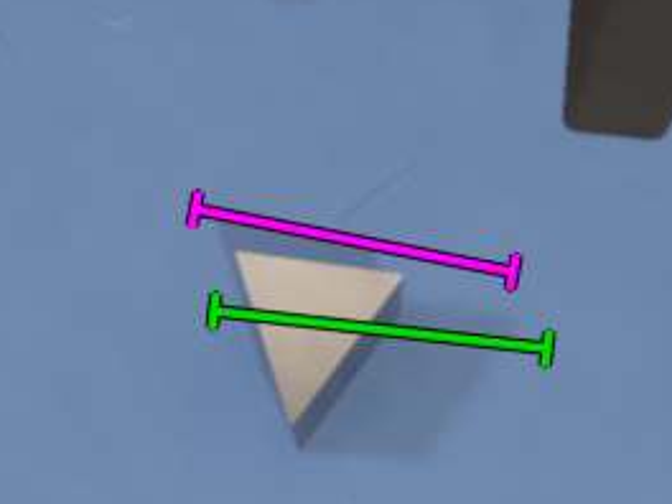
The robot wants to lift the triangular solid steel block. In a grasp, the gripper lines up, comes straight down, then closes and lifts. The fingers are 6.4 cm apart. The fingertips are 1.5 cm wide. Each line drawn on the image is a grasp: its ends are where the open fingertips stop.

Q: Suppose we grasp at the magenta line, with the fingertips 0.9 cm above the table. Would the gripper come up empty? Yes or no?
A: Yes
